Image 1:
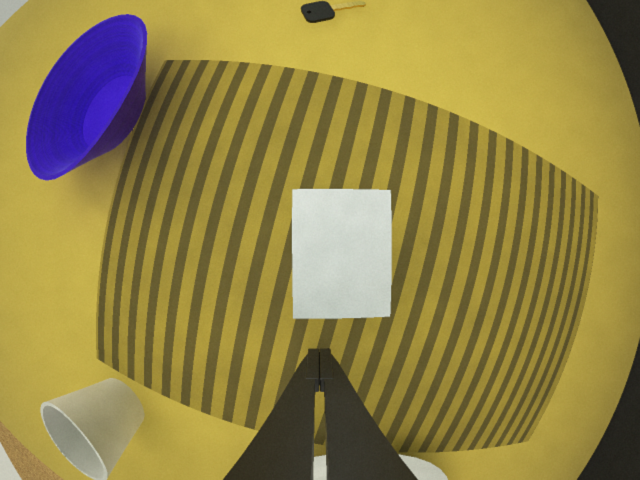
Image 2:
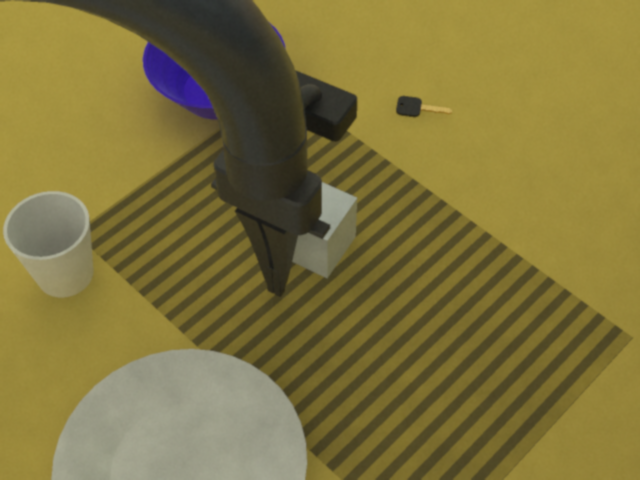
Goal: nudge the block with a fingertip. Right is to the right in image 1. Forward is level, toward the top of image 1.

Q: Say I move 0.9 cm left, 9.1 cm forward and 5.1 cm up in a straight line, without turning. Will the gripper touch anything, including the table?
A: Yes
